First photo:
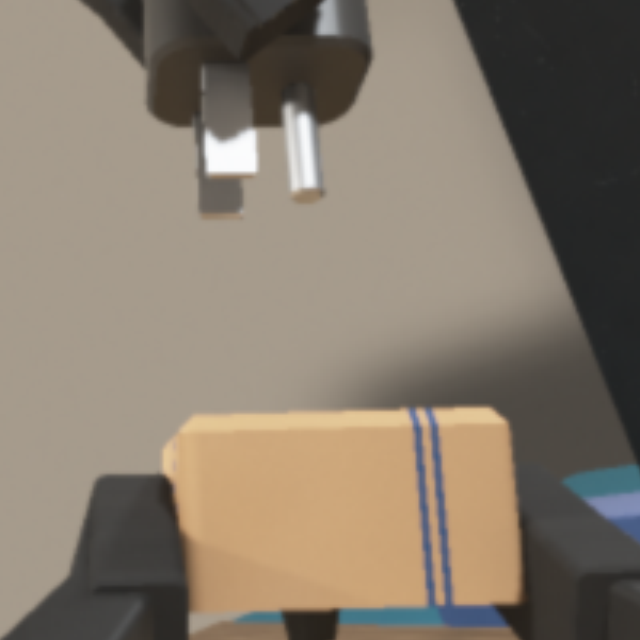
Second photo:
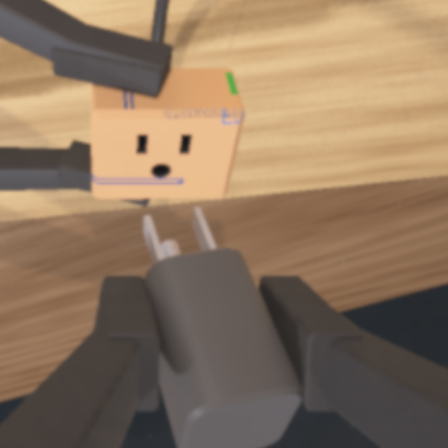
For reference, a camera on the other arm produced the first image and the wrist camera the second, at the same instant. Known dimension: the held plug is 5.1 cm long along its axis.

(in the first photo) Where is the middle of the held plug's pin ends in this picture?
[263, 198]

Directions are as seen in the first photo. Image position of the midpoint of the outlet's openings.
[298, 423]

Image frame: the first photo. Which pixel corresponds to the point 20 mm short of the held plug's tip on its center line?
[254, 72]

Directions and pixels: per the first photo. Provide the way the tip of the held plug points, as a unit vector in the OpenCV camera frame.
[0.02, 0.93, -0.37]

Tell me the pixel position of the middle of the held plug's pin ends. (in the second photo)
[169, 230]

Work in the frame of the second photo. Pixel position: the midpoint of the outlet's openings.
[162, 157]

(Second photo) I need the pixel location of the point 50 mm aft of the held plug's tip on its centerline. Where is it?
[238, 426]

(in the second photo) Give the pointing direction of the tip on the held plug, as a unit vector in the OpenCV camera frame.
[-0.18, -0.70, 0.69]

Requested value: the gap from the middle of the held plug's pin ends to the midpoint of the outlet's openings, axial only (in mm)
31 mm

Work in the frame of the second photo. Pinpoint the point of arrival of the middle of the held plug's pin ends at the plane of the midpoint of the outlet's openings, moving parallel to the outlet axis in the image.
[159, 149]

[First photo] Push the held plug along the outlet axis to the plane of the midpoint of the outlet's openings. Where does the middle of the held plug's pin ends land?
[276, 423]

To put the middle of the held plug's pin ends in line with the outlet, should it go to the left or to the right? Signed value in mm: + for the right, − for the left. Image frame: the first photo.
3

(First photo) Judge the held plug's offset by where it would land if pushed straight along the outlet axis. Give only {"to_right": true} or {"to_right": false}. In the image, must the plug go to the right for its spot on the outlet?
{"to_right": true}

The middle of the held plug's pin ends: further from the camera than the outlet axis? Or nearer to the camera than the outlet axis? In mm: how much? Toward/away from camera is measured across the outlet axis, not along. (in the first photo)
Nearer, 1 mm

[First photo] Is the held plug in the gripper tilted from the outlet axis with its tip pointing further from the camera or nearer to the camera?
Nearer

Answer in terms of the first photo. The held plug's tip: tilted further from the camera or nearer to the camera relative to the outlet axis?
Nearer

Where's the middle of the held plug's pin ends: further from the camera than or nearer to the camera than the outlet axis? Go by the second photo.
Nearer

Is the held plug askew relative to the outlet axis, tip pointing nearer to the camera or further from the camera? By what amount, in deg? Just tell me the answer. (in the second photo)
Nearer, 2°

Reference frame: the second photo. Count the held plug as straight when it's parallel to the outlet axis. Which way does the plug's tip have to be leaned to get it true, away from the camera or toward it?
Away
